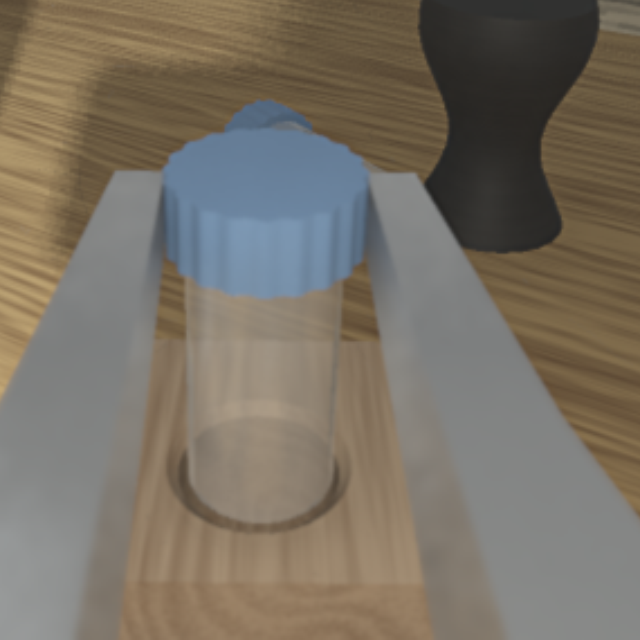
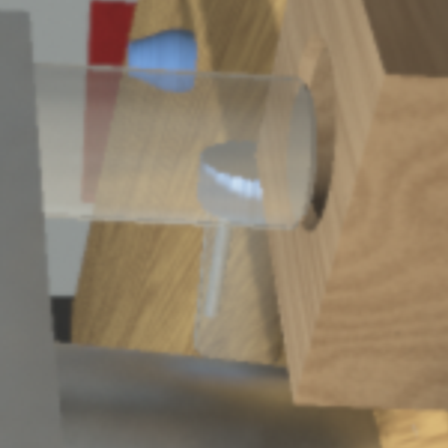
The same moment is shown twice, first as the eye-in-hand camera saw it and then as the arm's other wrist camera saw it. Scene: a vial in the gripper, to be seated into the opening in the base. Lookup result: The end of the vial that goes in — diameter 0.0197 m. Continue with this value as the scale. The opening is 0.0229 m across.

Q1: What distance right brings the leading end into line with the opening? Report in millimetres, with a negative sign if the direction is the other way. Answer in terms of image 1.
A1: -0.3
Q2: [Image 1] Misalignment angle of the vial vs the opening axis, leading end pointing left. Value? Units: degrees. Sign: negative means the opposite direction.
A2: 0
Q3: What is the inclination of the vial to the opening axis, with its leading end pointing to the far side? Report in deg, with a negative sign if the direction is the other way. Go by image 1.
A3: 0
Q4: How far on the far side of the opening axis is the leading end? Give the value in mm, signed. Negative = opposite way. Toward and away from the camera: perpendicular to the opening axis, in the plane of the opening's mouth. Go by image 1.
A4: -4.6
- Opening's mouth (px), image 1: (258, 460)
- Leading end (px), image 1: (260, 473)
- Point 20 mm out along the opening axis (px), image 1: (261, 343)
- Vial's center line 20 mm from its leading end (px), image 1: (262, 351)
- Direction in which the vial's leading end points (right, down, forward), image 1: [-0.02, 0.93, 0.37]
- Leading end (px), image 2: (301, 153)
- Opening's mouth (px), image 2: (311, 131)
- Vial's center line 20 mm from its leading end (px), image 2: (147, 144)
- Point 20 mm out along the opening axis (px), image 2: (161, 123)
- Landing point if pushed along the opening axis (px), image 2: (317, 154)
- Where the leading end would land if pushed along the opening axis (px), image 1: (260, 484)
